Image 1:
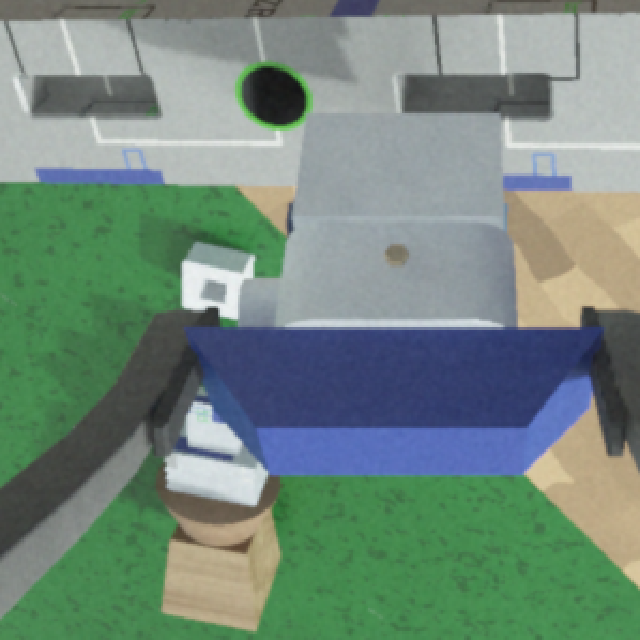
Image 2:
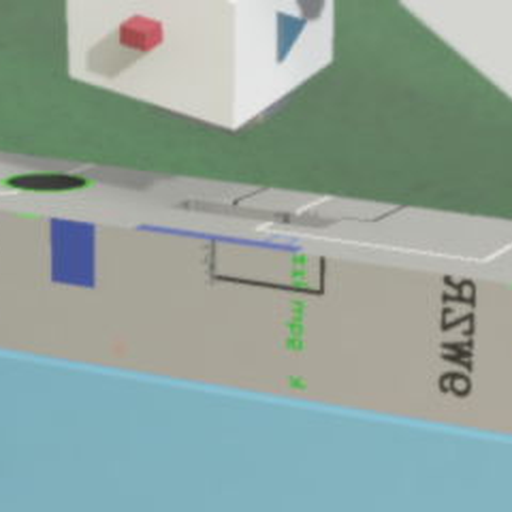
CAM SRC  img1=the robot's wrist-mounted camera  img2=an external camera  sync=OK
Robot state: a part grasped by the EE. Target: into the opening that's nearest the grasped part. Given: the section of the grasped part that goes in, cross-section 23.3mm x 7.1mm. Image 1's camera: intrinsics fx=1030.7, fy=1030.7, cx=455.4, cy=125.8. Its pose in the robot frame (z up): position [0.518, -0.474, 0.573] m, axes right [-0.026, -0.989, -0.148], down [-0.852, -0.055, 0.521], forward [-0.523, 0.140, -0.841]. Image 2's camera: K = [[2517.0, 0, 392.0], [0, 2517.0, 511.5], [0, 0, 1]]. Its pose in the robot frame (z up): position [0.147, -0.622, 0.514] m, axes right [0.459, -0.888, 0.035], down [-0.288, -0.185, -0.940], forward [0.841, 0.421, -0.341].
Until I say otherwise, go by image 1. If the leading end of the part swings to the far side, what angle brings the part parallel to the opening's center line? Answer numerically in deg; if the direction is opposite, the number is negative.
12
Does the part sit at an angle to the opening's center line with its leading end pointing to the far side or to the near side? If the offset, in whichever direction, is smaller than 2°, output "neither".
near side
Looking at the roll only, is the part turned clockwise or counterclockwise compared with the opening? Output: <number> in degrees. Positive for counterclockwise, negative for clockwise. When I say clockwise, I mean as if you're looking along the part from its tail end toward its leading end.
-6
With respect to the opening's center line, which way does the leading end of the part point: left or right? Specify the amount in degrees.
left, 12°
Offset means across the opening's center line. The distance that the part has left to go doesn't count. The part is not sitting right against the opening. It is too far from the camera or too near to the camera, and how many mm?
Too far from the camera, by 2.5 mm.
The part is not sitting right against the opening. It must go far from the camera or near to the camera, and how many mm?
Near to the camera, by 2.5 mm.
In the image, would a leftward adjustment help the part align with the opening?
No
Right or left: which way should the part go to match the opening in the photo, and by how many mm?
Right, 7.7 mm
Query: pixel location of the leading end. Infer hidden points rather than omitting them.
[408, 134]
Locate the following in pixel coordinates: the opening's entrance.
[473, 96]
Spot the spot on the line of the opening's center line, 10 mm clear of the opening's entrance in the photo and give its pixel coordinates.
[463, 130]
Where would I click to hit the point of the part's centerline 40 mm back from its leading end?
[397, 375]
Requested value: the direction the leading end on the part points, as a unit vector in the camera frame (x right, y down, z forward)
[0.00, -0.72, 0.69]
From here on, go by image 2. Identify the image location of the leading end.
[202, 118]
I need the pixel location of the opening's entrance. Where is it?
[253, 211]
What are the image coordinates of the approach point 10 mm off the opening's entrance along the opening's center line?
[254, 138]
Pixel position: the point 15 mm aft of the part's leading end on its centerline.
[201, 16]
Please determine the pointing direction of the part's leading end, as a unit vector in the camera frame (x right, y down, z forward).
[-0.04, 0.80, 0.60]
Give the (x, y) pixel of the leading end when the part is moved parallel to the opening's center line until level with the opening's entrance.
[201, 203]
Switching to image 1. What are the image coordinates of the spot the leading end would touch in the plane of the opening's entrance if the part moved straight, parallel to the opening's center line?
[422, 95]
